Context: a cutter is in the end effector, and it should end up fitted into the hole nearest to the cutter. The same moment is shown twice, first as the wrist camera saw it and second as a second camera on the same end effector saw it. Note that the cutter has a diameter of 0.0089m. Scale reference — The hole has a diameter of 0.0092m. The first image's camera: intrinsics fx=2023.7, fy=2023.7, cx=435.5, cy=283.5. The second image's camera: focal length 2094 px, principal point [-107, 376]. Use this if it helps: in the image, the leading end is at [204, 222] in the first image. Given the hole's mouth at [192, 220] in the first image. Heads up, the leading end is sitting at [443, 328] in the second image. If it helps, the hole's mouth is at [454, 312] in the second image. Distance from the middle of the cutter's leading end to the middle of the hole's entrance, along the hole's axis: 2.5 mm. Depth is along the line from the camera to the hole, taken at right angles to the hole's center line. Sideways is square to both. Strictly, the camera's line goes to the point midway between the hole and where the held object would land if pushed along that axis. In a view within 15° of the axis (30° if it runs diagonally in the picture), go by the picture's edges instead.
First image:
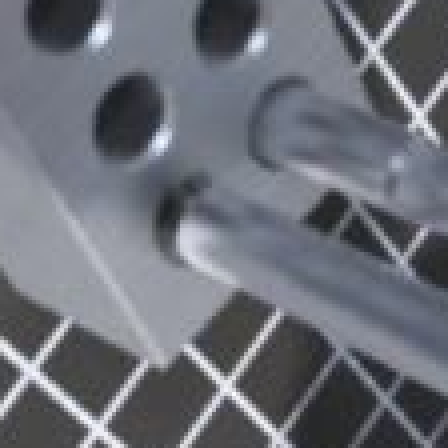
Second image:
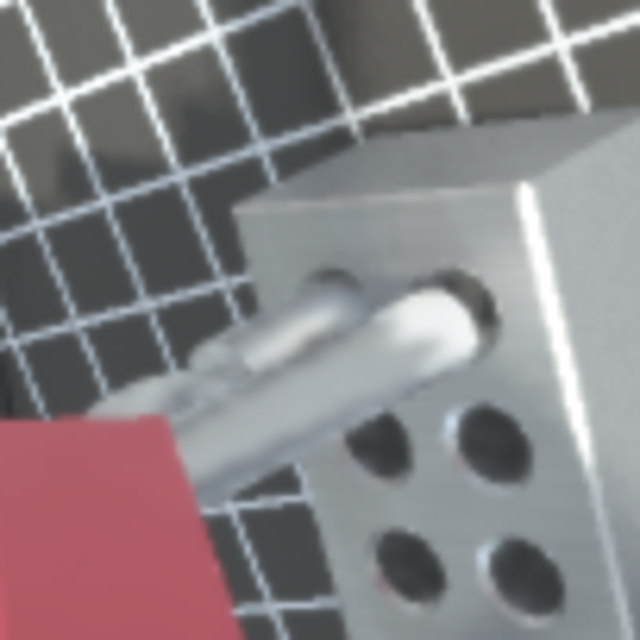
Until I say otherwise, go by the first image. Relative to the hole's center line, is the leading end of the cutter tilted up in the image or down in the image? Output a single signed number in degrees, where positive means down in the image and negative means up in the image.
-1
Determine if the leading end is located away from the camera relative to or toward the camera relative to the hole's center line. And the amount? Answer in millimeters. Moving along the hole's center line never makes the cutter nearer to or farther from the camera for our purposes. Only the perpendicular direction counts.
toward, 0.9 mm
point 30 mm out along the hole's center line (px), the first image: [397, 316]
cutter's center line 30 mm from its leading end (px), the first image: [416, 328]
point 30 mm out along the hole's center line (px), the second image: [268, 424]
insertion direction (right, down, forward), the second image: [0.74, -0.37, 0.57]
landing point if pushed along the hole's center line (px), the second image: [457, 320]
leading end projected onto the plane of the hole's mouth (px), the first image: [188, 215]
